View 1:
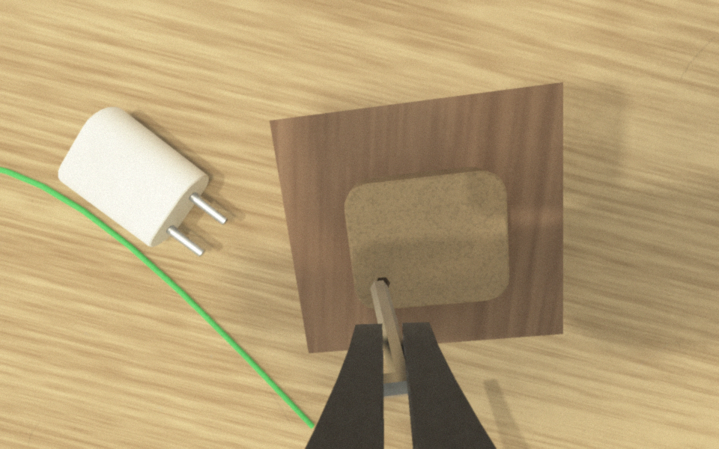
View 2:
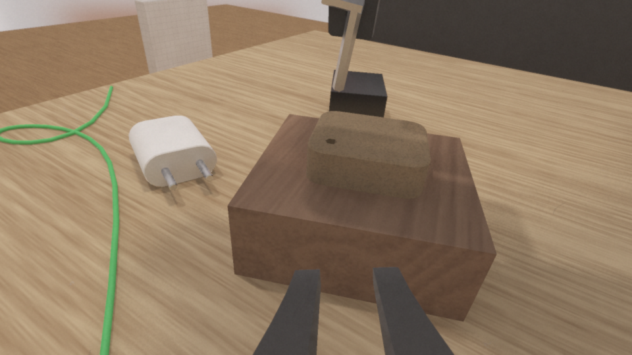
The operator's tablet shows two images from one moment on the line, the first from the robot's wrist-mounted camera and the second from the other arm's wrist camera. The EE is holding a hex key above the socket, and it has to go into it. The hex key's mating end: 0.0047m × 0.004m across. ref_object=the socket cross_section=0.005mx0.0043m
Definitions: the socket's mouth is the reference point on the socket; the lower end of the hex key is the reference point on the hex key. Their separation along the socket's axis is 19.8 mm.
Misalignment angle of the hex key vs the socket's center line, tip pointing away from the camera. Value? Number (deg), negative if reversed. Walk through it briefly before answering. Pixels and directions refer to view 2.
If it were straight, the hex key would be seen about 71° from end-on
It's seen about 57° from end-on
Its tail end leans 71 - 57 = 14° towards the camera, so its tip points away from the camera
Final answer: 14

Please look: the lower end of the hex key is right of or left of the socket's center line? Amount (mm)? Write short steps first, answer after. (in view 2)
Tip at [337, 88], socket at [331, 141]
Gap along the axis ≈ 19.8 mm
Pushed straight in, it lands at [333, 133]
Its miss has a component of 1.4 px right
Scale that way ≈ 2.38 px/mm
Offset = 1.4 / 2.38 = 0.6 mm
Final answer: 0.6 mm right

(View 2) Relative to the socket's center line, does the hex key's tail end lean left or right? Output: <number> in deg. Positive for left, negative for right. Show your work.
Tip at [337, 88]
30 mm back along its center line: [354, 12]
If it were straight, that would be at [346, 5]
The difference has a component of 8.9 px right
At about 2.93 px/mm, that's 8.9 / 2.93 = 3.0 mm
Its tail end leans asin(3.0 / 30) = 6° that way, so its tip points left
Final answer: -6

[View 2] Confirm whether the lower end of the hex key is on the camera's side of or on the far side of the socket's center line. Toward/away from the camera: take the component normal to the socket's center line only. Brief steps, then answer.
View 2: tip at [337, 88], socket at [331, 141]
View 1: tip at [378, 286], socket at [382, 283]
Let g be the gap along the axis, d the offset away from view 2's camera, and s the offset to the right in view 2
s ≈ 0.6 mm
In view 2 it looks 21.0 mm out along the axis: 0.89 g + 0.46 d = 21.0
In view 1 it looks 0.7 mm out along the axis: 0.38 g - 0.9 d - 0.2 s = 0.7
Solving: g = 19.8 mm, d = 7.4 mm
Final answer: Far side
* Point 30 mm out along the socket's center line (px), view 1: [382, 330]
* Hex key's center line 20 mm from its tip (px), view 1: [391, 338]
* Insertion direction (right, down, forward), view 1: [0.06, -0.23, 0.97]
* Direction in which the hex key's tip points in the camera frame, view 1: [-0.10, -0.43, 0.90]
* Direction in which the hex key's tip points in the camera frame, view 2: [-0.14, 0.66, 0.74]
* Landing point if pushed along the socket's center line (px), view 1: [379, 262]

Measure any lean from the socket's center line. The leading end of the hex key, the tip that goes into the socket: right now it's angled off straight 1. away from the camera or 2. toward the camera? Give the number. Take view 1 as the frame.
2

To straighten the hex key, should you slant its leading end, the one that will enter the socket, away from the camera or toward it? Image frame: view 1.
away
